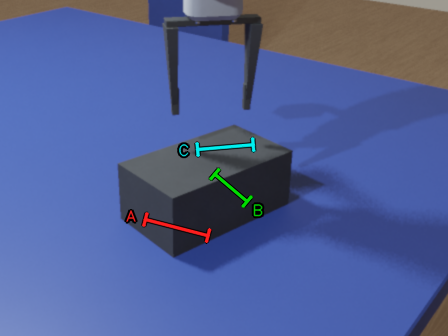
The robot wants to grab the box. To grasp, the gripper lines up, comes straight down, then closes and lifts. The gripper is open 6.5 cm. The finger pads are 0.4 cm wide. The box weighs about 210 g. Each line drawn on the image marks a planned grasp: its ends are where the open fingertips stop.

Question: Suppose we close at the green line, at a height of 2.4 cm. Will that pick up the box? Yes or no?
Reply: No
